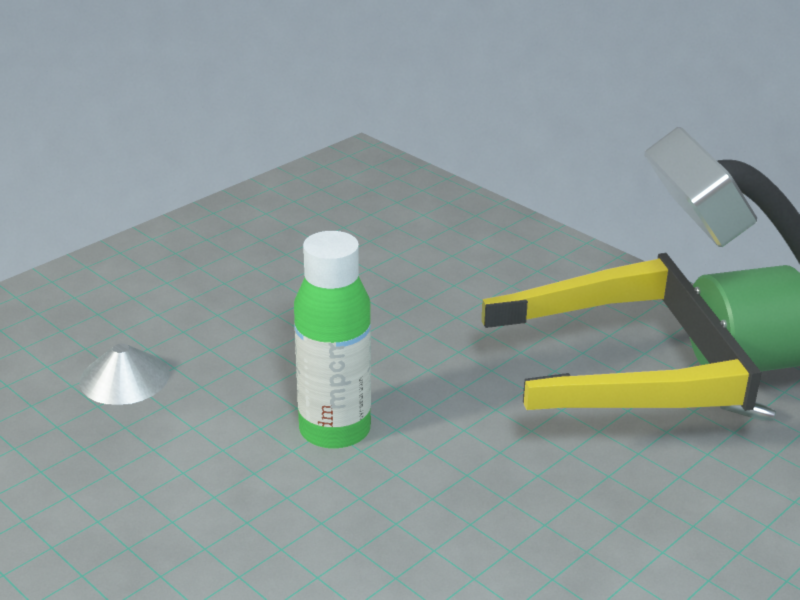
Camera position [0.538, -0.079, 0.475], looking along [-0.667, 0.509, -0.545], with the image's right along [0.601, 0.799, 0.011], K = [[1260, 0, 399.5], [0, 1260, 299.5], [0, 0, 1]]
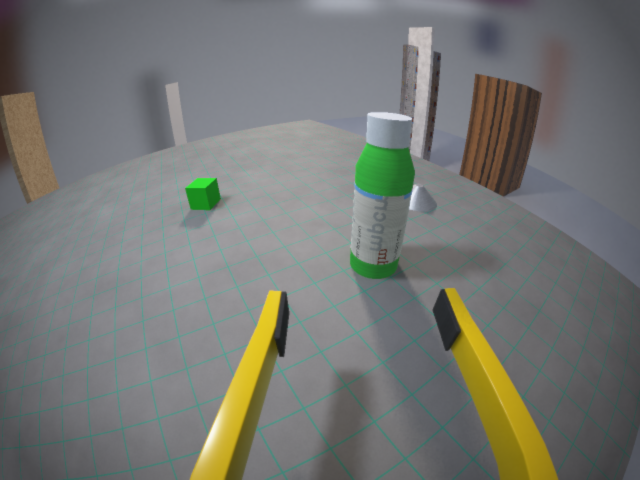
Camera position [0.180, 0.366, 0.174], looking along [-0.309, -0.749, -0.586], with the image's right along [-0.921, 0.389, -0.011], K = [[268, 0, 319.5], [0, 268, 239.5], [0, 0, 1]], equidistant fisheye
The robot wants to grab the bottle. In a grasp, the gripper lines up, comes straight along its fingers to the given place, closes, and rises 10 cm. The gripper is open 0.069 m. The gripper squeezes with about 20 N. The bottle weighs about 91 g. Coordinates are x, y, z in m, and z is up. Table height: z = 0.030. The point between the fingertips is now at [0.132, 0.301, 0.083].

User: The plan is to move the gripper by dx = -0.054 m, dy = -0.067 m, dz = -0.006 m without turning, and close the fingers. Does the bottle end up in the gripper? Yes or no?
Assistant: Yes

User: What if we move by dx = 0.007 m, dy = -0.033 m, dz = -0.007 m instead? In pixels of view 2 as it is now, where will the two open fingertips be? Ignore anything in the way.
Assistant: [259, 271] and [384, 271]

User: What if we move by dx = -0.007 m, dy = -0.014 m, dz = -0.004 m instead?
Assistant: [294, 284] and [426, 282]

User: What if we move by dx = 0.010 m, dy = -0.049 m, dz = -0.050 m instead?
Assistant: [259, 304] and [358, 305]

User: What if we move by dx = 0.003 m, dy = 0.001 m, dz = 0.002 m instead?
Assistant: [281, 303] and [433, 300]
